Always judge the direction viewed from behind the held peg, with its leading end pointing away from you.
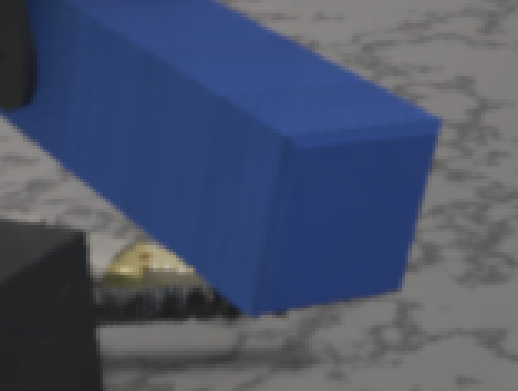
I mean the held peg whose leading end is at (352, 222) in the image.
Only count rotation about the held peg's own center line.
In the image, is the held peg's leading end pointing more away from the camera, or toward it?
Toward
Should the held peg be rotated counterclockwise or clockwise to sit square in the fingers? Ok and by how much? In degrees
9 deg clockwise
